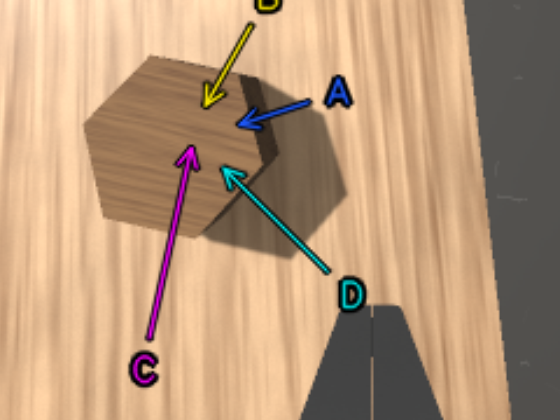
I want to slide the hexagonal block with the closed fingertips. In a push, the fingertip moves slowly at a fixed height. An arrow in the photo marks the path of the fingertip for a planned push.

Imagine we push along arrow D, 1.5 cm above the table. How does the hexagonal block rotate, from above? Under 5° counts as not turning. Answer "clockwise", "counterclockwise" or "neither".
neither
